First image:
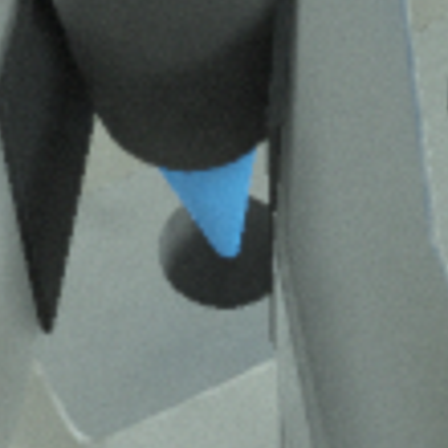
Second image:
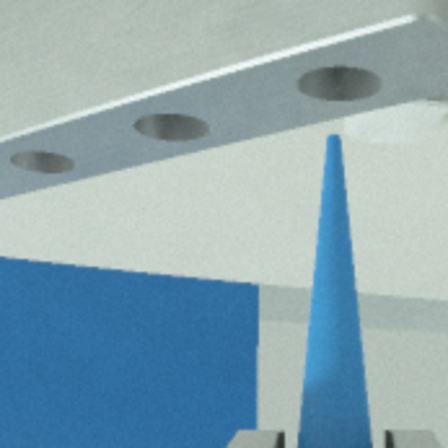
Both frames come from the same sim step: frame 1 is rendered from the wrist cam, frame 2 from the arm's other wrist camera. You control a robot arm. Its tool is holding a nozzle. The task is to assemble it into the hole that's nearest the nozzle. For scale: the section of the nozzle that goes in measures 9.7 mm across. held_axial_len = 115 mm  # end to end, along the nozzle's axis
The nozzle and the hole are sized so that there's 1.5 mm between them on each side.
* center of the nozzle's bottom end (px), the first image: (227, 247)
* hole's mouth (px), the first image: (225, 249)
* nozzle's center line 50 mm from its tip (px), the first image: (182, 54)
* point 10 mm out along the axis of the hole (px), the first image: (219, 216)
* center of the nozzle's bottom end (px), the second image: (333, 136)
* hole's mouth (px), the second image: (339, 84)
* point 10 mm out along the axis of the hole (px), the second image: (339, 149)
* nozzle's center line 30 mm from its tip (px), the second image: (334, 348)
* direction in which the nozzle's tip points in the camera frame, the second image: [0.00, -0.93, 0.37]
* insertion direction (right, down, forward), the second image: [0.00, -0.95, 0.30]
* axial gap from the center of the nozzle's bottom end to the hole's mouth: 9.2 mm
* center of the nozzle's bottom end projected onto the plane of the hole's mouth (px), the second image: (334, 76)
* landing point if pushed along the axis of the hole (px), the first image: (232, 276)

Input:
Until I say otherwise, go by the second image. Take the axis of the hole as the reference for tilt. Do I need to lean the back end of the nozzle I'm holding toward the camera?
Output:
No.

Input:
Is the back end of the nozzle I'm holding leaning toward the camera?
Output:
Yes.

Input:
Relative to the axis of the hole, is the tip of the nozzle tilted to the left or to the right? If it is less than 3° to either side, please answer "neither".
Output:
neither

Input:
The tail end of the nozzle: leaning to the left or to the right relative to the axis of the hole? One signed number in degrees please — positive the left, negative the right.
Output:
0

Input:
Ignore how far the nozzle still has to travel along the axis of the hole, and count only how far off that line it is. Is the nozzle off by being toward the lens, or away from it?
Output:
Toward the lens, 2.8 mm.

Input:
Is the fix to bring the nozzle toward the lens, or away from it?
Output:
Away from the lens, 2.8 mm.

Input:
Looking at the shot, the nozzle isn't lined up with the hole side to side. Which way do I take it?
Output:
Right

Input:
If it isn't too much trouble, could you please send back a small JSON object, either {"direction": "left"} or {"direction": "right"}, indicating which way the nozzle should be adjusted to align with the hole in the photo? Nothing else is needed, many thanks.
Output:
{"direction": "right"}

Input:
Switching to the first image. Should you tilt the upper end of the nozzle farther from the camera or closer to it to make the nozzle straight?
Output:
farther

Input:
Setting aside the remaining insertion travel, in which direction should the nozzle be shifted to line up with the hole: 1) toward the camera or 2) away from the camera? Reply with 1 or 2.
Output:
2
